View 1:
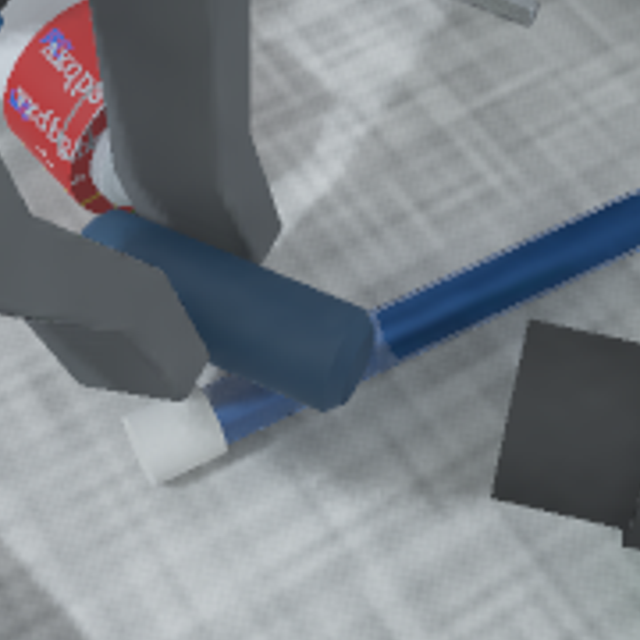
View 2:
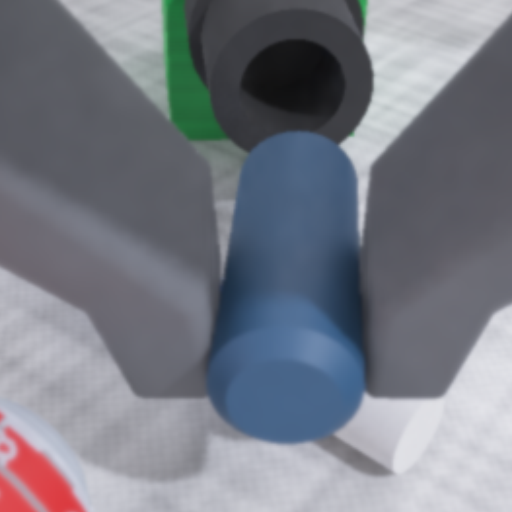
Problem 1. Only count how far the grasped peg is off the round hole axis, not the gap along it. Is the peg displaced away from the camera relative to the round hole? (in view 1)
Yes
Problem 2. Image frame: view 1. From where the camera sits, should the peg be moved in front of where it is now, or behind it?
in front
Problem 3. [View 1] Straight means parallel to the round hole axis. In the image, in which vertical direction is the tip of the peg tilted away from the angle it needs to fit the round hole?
Down
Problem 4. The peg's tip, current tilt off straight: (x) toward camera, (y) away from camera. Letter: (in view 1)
x
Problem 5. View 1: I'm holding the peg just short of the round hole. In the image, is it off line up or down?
up
